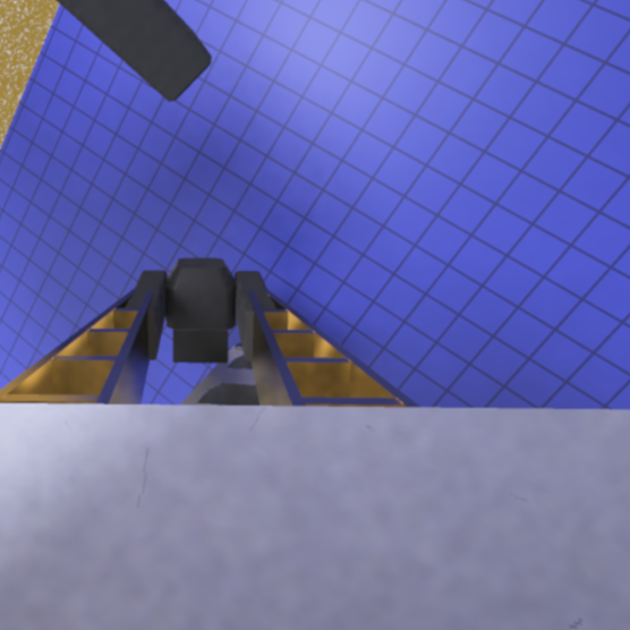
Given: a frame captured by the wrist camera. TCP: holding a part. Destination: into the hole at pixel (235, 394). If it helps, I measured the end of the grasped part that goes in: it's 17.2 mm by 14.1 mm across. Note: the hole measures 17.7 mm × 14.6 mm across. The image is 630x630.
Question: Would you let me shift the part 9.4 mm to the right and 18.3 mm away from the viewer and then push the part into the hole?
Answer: Not yet. That move goes the wrong way. Swing the part's back end 6 deg to the left and 7 deg away from the viewer, pivoting on its tip. Turn it 20 deg clockwise, as seen from its back end. Move the part 9.4 mm to the right and 18.3 mm toward the viewer. Then push it straight in.
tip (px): (200, 353)
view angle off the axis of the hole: 67 deg

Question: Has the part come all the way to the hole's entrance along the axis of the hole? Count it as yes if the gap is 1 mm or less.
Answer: no
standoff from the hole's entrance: 7.1 mm
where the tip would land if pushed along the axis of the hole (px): (202, 374)
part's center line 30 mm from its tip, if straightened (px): (191, 262)
